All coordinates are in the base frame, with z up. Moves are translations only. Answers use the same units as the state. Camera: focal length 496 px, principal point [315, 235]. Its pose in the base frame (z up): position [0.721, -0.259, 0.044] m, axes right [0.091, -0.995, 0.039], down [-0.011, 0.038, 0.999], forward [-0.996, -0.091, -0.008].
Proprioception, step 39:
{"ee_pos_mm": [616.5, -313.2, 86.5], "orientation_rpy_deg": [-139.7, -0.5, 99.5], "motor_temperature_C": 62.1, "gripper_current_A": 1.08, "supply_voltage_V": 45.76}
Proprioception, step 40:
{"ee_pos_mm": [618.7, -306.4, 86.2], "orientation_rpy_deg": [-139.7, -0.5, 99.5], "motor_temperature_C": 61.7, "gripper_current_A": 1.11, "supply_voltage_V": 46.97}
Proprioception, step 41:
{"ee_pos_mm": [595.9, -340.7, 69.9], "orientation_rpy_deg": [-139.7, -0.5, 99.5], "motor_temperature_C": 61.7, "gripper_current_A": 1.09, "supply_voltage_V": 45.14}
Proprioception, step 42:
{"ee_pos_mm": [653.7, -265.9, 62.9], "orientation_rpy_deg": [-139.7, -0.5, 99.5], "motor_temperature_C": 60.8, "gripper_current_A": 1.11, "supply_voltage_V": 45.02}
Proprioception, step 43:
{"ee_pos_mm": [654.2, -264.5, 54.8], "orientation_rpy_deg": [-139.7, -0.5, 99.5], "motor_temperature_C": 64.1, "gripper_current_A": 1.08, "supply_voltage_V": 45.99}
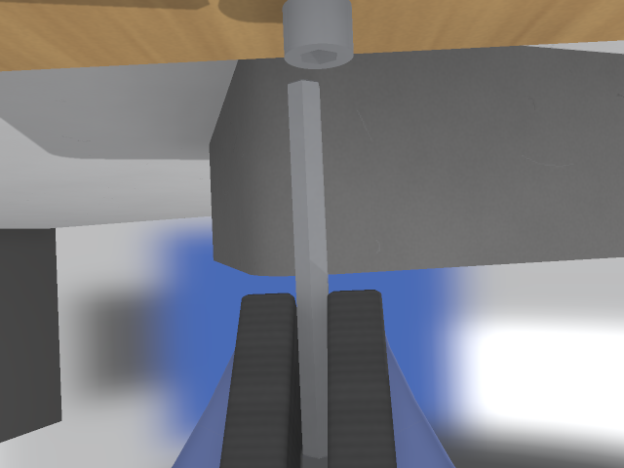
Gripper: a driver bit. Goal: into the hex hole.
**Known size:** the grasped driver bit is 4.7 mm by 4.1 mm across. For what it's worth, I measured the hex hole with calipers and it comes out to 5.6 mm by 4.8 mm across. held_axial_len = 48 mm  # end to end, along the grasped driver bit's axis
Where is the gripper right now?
[654.2, -264.5, 54.8]
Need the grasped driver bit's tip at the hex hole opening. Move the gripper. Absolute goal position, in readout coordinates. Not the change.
[653.1, -266.8, 50.7]
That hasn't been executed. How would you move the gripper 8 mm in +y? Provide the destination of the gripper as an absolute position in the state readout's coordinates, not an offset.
[654.2, -256.5, 54.8]
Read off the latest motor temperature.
64.1 C
